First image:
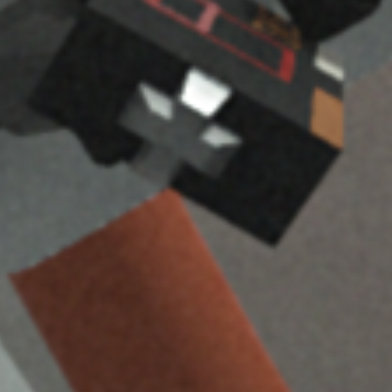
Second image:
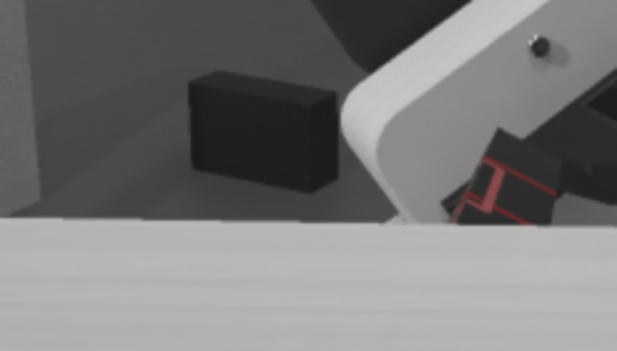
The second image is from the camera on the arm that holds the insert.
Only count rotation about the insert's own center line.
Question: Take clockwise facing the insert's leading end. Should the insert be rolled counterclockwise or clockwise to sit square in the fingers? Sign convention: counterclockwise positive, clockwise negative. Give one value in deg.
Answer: -28
